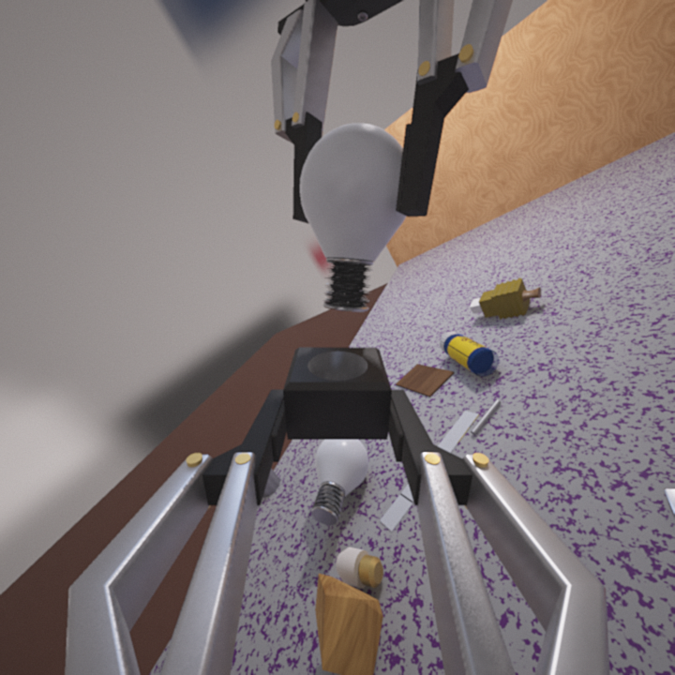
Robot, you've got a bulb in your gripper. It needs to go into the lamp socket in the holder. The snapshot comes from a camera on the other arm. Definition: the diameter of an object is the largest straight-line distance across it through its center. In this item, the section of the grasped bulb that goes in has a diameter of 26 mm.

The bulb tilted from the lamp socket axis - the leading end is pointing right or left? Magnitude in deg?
left, 5°

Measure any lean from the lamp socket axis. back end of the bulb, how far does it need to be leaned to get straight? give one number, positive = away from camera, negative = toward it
-12°

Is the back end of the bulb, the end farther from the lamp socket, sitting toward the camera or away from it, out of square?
Away from it

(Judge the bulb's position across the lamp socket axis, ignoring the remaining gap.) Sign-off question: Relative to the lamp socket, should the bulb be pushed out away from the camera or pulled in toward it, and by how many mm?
In toward the camera, 35.1 mm

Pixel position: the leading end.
(345, 308)

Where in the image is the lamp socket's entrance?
(337, 364)

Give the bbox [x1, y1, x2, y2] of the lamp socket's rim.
[308, 351, 367, 380]

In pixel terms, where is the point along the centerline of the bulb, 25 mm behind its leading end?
(349, 261)

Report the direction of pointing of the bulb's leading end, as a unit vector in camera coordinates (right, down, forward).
[-0.08, 0.98, 0.20]

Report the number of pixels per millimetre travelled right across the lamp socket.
2.2

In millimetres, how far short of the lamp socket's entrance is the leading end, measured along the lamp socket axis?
15.4 mm

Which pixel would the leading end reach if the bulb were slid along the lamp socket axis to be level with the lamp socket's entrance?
(345, 334)
